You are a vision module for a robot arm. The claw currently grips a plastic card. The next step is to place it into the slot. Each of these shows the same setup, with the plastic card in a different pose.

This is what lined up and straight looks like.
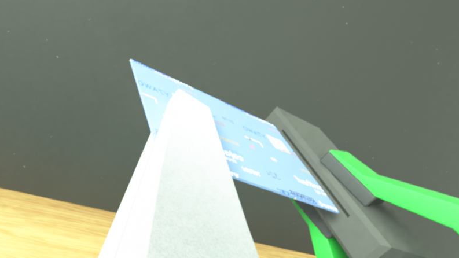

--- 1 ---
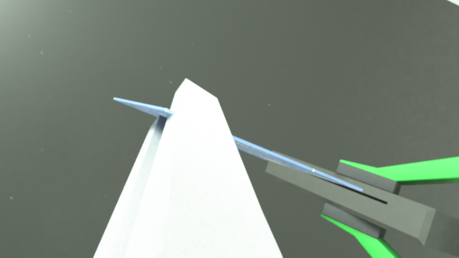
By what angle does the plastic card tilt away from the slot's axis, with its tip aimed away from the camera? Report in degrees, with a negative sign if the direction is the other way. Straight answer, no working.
-8

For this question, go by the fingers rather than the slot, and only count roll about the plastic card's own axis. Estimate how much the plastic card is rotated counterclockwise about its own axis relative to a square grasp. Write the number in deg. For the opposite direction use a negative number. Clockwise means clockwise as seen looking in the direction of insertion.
31

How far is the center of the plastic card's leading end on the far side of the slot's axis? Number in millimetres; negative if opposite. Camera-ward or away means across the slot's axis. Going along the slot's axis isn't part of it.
-8
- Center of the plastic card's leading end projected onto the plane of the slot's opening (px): [345, 187]
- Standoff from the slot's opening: 33 mm

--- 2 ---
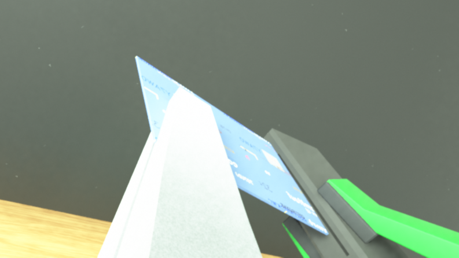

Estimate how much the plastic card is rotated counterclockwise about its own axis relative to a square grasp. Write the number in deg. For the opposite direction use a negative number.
0

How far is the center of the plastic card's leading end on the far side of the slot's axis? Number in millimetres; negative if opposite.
7
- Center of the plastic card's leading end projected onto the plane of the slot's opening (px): [298, 184]
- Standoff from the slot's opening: 2 mm
